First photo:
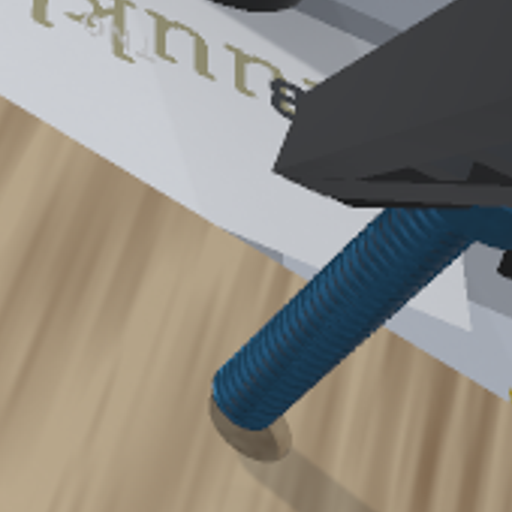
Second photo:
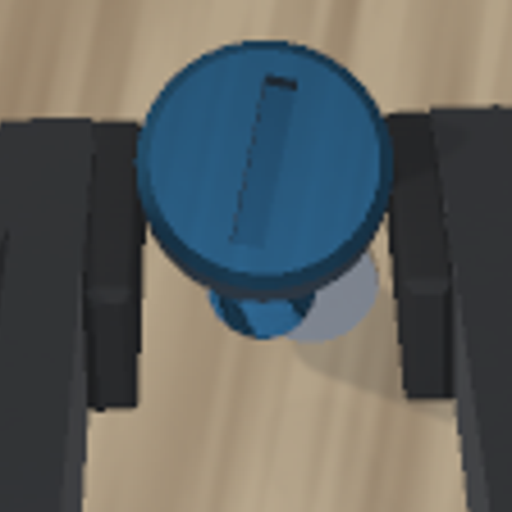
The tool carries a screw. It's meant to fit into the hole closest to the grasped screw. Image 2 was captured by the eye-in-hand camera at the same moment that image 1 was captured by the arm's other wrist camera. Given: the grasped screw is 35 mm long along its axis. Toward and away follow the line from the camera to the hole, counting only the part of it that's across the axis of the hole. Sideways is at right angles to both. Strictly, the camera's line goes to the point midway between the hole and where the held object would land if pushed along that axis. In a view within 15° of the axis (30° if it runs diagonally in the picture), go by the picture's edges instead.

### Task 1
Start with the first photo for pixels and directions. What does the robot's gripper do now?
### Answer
Swing the screw's top 4° left and 7° to the far side, pivoting on its lower end. Move the screw 1.6 mm right and 2.7 mm to the far side. Then slide it straight in.
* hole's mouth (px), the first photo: (250, 422)
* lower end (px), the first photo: (243, 398)
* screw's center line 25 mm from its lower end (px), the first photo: (430, 223)
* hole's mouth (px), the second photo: (310, 277)
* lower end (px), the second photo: (262, 287)
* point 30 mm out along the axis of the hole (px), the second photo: (313, 88)
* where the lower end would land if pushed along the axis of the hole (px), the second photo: (262, 305)
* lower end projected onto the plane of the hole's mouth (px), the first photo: (220, 424)
